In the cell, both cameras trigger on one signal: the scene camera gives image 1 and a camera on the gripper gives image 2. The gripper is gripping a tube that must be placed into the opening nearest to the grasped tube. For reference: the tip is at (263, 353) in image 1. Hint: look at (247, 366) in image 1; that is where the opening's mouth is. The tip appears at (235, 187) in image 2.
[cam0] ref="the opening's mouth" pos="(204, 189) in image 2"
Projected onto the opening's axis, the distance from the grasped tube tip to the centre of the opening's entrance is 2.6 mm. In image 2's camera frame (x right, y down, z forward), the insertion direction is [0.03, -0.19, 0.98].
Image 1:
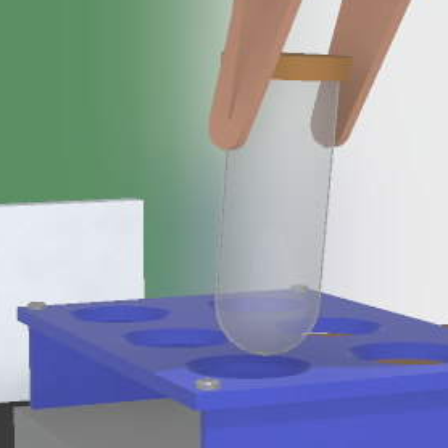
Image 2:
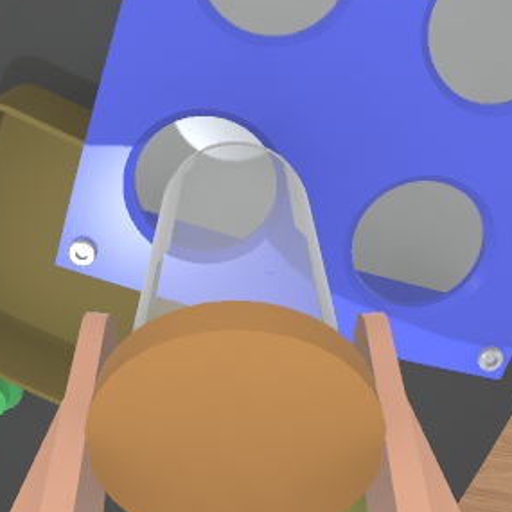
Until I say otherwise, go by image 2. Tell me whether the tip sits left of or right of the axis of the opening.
right
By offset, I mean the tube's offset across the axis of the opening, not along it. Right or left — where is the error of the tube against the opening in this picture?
Right
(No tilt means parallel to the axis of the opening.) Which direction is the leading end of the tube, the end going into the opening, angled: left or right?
left
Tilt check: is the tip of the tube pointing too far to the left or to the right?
left
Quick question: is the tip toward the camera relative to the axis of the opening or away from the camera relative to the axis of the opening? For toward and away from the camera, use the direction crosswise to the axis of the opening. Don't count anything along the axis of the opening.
toward
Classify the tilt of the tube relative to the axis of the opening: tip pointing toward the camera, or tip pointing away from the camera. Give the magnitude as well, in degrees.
toward, 3°
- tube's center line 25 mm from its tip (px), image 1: (270, 262)
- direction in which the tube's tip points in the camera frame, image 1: [-0.04, 0.96, 0.29]
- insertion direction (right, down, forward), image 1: [0.02, 0.97, 0.26]
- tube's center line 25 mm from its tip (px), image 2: (235, 240)
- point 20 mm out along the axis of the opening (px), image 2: (196, 223)
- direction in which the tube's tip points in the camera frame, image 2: [0.00, -0.25, 0.97]
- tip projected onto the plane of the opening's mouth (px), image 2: (235, 183)
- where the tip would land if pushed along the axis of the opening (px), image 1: (262, 362)
